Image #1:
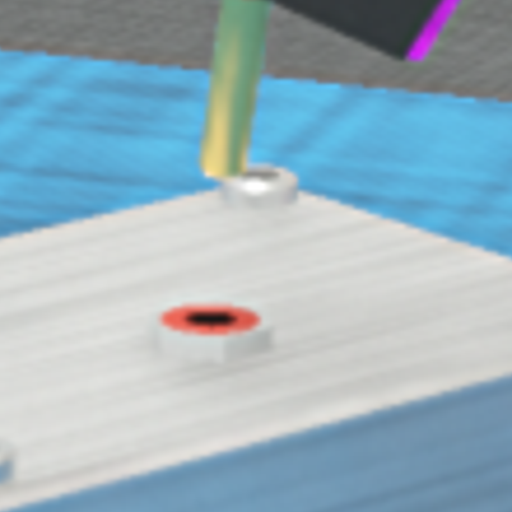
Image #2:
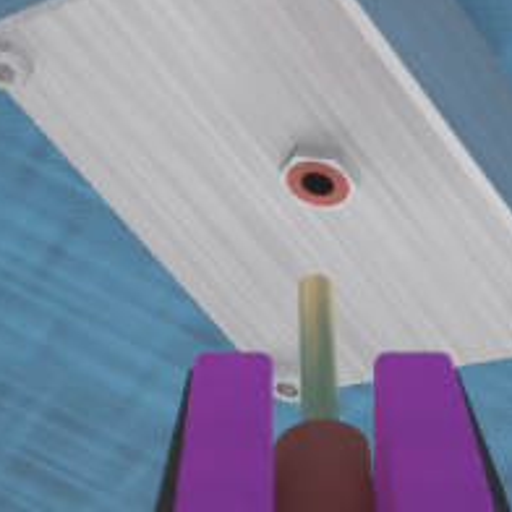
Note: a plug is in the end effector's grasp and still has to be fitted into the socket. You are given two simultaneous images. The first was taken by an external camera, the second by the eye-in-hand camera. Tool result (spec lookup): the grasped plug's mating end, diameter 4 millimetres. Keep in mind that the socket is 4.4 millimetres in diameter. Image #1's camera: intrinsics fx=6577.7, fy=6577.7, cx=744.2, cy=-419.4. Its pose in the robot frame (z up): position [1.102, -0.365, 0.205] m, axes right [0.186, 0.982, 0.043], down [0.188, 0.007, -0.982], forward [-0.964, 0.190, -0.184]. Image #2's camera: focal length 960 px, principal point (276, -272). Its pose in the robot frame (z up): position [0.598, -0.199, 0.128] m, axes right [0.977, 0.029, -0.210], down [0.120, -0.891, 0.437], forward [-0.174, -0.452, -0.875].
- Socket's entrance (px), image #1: (210, 319)
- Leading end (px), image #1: (221, 172)
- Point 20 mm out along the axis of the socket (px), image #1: (217, 81)
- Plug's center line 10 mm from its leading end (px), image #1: (237, 61)
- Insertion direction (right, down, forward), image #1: [-0.04, 0.98, 0.18]
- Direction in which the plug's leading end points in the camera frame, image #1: [-0.16, 0.92, 0.36]
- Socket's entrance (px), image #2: (317, 184)
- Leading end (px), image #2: (315, 281)
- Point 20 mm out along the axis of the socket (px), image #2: (285, 340)
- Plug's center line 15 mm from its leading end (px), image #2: (320, 418)
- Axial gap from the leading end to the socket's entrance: 13.0 mm
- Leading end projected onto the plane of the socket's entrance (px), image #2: (333, 185)
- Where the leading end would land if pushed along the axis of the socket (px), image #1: (217, 326)

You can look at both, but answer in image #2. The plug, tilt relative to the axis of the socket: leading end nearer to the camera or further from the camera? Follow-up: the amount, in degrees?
Further, 6°

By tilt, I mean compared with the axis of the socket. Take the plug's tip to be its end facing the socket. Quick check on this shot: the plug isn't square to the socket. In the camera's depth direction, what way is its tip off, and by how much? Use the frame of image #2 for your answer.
Away from the camera, 6°

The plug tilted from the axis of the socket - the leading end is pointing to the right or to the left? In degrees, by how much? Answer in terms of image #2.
Left, 12°

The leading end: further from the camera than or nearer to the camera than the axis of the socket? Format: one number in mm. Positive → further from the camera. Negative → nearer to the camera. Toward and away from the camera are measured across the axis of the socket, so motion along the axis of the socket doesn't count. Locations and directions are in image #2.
-0.5

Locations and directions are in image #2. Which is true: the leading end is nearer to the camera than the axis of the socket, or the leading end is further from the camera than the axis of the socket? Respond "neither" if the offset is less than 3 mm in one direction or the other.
neither

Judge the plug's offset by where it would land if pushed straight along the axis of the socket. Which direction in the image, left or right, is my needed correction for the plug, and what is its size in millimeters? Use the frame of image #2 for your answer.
Left, 1.9 mm
